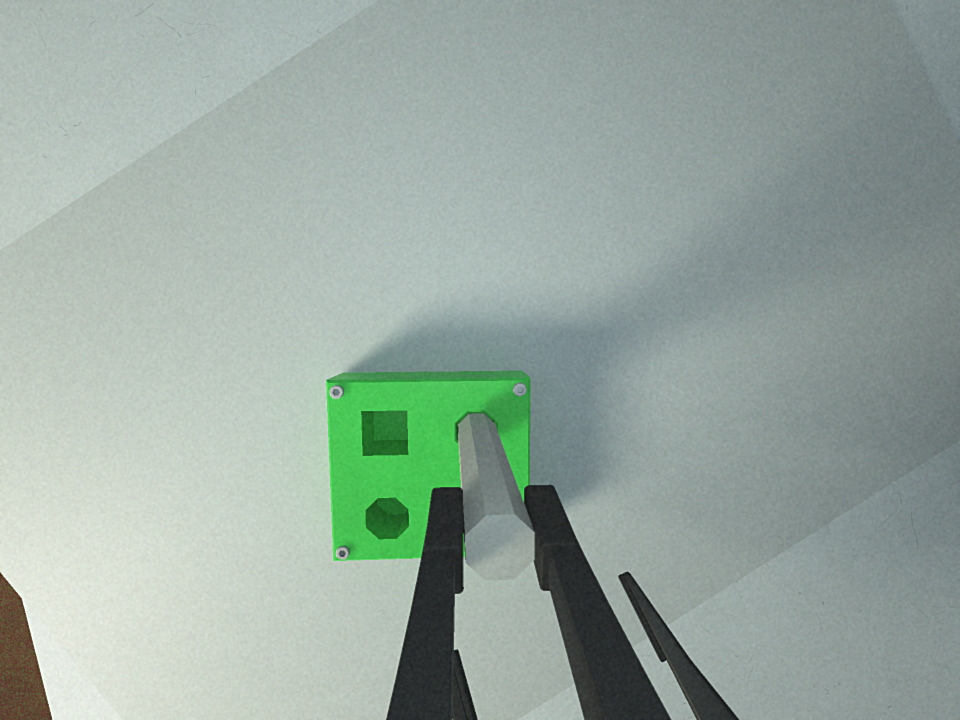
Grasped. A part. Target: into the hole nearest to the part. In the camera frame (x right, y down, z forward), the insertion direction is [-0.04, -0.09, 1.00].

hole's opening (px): (476, 431)
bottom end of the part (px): (476, 431)
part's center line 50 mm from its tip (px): (485, 473)
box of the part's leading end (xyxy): [458, 413, 494, 449]
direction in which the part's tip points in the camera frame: [-0.07, -0.13, 0.99]
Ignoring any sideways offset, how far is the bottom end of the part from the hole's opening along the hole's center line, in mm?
Can't tell exactly when looking along the axis: probably 0 to 19 mm. A side view would help.
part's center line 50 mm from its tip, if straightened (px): (481, 467)
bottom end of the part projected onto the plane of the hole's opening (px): (476, 428)
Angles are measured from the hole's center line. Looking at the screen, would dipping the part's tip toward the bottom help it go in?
Yes
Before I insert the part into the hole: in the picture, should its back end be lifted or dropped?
Lifted
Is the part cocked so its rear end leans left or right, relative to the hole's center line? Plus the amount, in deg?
right, 1 degree
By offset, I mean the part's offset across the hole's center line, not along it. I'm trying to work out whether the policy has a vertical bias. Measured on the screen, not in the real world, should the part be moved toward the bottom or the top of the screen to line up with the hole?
Bottom
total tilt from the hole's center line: 3 degrees
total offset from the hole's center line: 1.3 mm
